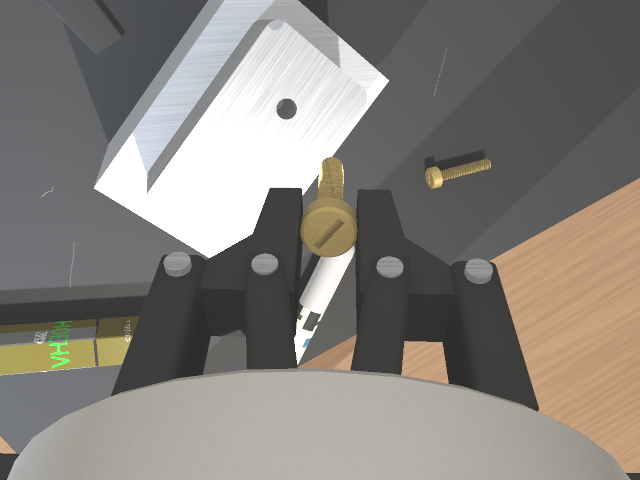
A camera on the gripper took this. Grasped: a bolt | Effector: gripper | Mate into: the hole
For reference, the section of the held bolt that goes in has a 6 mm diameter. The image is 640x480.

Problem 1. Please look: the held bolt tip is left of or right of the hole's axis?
Right
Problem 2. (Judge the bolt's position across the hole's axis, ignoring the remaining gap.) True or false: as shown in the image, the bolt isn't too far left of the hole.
True
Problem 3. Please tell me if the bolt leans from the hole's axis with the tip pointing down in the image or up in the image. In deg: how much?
Up, 8°
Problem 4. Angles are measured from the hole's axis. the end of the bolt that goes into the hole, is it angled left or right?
right
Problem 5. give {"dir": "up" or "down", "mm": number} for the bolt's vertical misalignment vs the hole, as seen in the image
{"dir": "down", "mm": 8}
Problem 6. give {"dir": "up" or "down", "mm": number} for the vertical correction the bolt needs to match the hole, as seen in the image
{"dir": "up", "mm": 8}
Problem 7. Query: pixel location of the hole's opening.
(286, 109)
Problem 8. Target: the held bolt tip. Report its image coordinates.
(331, 167)
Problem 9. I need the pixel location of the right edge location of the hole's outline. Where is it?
(296, 108)
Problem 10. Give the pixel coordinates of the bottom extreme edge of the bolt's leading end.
(331, 178)
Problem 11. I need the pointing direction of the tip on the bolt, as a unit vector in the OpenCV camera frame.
[0.03, -0.48, 0.88]
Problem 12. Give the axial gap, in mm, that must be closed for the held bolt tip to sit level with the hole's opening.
Unclear from nearly end-on: probably 31 to 52 mm. A side view would settle it.
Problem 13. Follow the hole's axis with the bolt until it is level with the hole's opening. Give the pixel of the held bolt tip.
(293, 135)
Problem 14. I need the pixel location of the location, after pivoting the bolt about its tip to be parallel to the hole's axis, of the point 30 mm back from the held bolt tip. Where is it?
(371, 201)
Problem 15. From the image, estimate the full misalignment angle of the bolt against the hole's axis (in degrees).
18°
